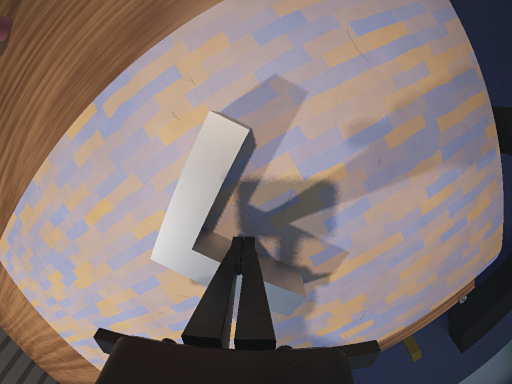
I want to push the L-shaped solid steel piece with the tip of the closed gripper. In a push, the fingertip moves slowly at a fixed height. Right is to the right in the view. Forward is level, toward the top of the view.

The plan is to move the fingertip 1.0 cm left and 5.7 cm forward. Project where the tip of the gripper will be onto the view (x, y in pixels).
(224, 147)

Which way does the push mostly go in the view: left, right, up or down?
up

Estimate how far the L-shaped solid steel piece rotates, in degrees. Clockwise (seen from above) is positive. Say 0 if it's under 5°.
-12
